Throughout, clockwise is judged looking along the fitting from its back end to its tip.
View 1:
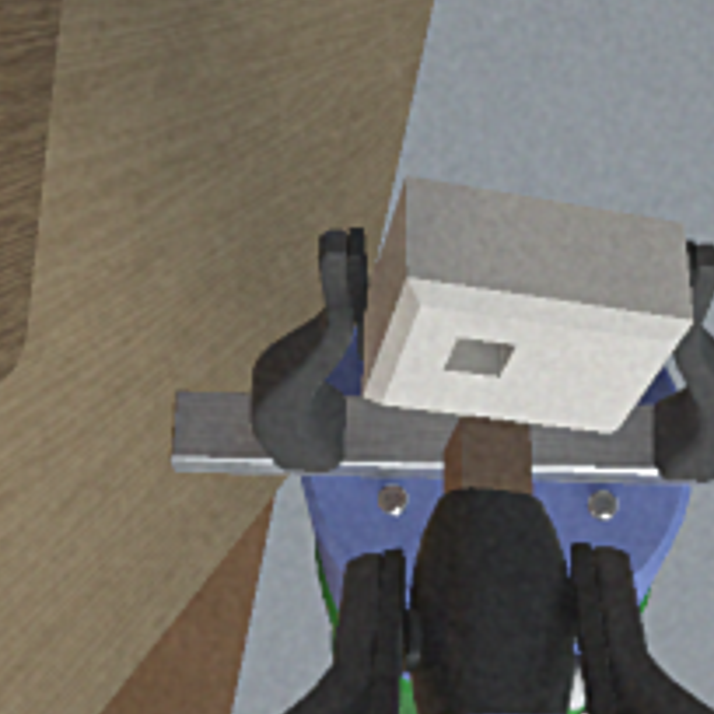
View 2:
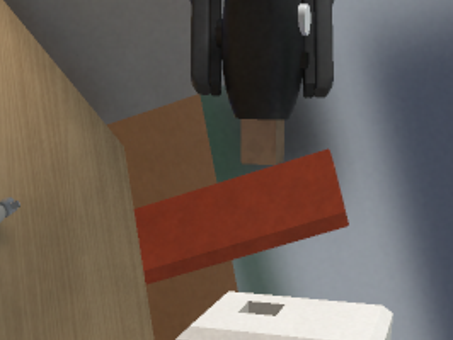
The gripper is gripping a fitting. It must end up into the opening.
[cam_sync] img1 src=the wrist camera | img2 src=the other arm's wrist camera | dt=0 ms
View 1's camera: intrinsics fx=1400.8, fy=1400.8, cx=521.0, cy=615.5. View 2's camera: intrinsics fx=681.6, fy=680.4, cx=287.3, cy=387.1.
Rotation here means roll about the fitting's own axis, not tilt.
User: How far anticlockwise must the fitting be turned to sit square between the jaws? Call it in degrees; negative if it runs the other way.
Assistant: 16.4

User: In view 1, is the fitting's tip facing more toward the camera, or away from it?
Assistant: away
